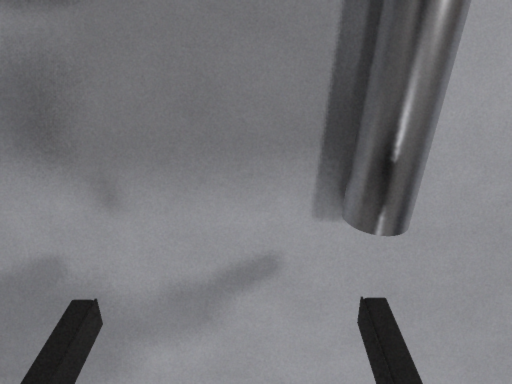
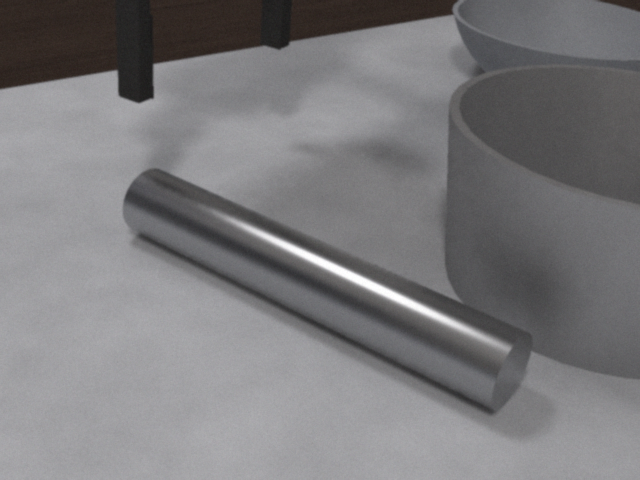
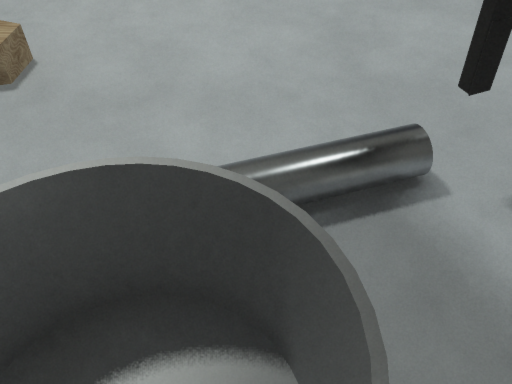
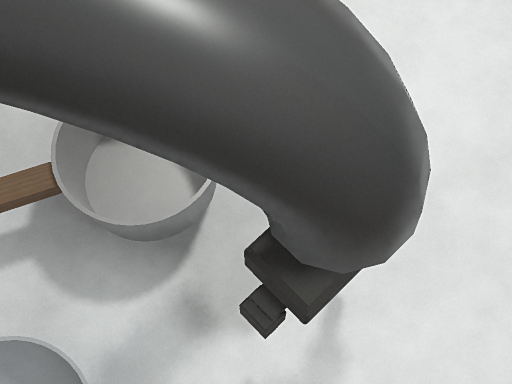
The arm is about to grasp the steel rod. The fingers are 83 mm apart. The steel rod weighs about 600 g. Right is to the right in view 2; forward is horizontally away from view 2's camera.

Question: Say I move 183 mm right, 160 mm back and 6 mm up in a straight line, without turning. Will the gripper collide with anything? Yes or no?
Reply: Yes
